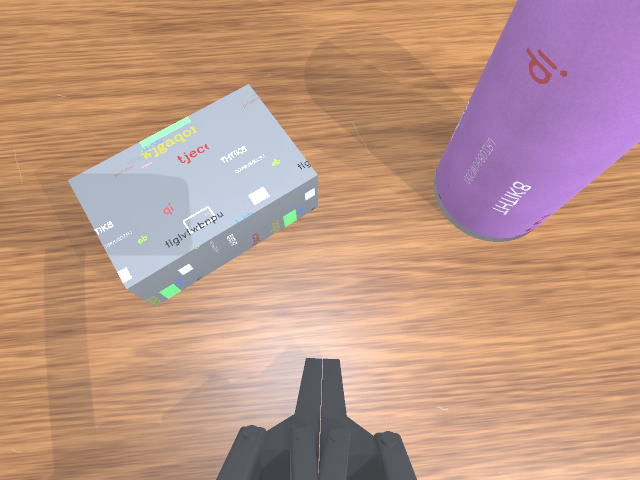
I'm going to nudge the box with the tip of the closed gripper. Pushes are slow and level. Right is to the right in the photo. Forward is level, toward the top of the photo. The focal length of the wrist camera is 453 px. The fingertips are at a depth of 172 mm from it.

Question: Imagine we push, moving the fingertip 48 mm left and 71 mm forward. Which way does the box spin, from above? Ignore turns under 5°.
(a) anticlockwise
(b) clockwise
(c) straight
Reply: c
